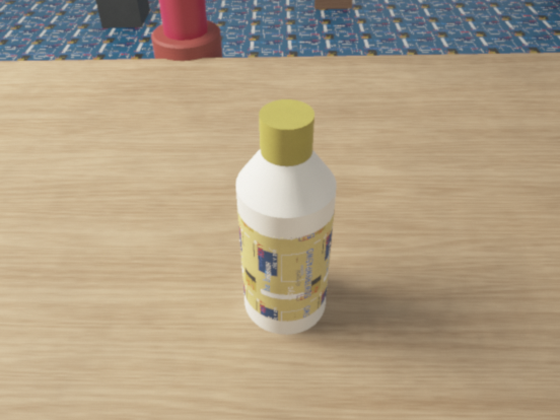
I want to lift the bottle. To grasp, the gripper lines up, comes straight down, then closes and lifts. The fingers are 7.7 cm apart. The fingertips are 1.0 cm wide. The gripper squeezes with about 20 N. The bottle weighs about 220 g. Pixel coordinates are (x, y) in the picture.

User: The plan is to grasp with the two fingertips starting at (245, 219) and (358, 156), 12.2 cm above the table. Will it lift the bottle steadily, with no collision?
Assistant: No.
